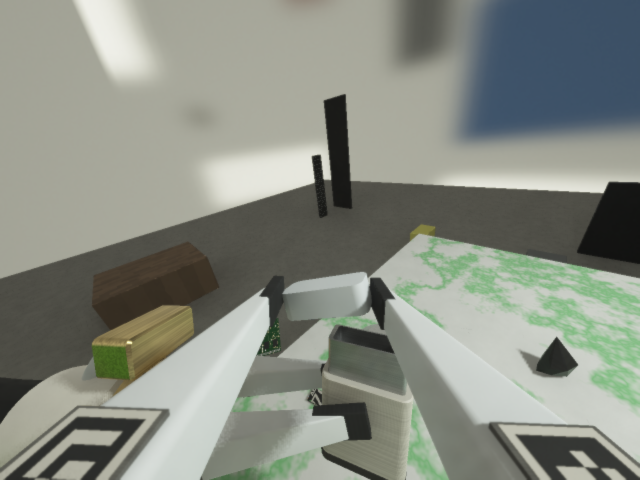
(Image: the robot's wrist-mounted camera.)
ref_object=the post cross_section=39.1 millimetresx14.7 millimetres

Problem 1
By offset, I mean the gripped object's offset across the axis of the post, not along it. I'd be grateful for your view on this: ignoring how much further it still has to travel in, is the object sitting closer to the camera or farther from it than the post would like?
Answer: farther
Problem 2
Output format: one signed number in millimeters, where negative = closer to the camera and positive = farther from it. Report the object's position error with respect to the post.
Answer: 4.9
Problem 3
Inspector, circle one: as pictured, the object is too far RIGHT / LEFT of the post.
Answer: Left
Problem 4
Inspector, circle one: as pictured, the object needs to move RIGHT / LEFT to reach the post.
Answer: Right
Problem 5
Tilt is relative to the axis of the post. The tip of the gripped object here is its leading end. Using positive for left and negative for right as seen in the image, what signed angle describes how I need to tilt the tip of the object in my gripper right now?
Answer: 15°
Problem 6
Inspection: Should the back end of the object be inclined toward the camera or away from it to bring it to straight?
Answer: The back end should be inclined 4° toward the camera.
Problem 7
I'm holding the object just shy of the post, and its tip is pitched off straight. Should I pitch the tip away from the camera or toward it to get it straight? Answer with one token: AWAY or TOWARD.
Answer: AWAY
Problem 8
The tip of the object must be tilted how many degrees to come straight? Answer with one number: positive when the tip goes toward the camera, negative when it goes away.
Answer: -4°
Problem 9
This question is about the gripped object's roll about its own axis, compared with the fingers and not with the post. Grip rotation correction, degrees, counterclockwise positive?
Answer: +19°
